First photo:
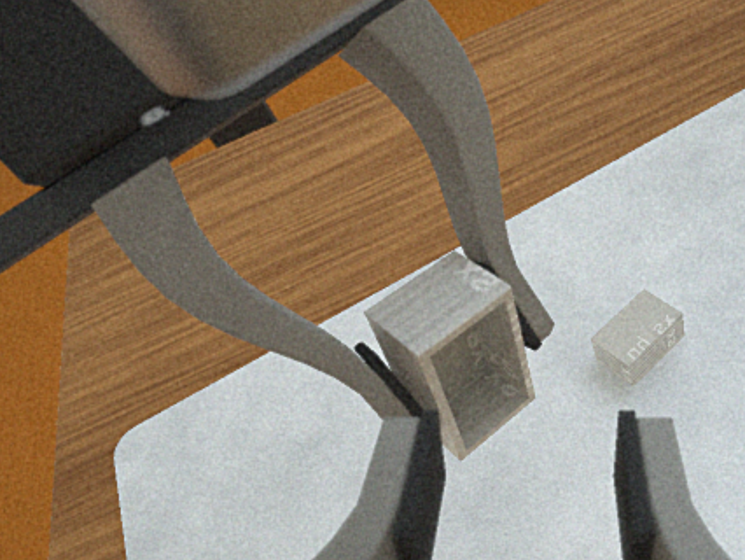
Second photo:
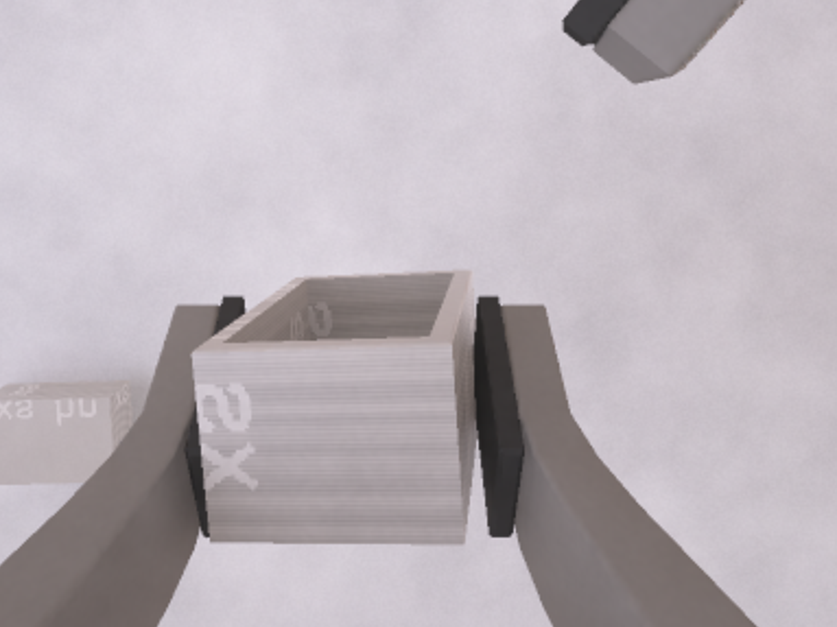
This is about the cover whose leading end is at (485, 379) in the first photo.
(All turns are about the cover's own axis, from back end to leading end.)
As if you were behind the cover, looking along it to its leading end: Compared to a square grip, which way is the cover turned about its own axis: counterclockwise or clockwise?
counterclockwise

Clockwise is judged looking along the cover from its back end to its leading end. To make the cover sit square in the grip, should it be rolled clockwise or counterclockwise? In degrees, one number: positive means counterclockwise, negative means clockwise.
-9

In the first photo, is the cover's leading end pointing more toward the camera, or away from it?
toward

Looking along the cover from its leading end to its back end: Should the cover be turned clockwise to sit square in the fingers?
no

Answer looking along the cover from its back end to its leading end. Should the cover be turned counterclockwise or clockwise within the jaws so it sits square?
clockwise
